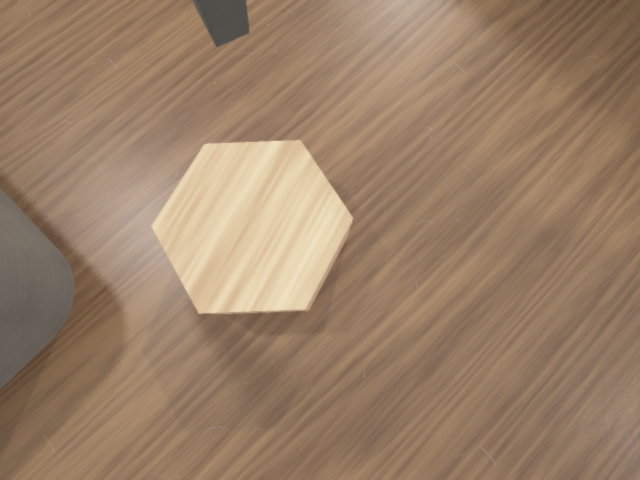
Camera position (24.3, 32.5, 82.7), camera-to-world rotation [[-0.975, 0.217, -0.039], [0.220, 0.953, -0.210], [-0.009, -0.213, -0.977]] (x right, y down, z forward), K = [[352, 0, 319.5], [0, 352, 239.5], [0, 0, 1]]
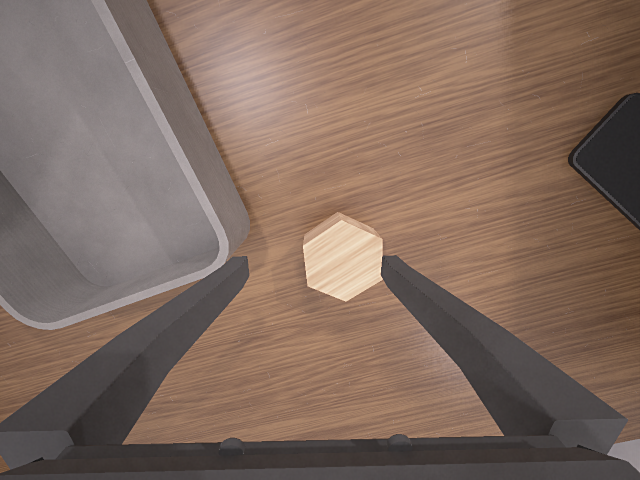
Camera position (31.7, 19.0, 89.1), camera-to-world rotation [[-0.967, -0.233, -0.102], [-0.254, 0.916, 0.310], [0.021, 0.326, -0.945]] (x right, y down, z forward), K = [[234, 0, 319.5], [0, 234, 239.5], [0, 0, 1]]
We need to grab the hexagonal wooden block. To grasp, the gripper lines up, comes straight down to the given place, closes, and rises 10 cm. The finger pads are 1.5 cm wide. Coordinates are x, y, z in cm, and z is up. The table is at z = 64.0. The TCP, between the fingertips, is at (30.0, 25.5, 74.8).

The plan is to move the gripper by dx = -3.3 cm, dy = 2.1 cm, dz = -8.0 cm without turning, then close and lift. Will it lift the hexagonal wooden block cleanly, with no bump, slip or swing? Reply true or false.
true
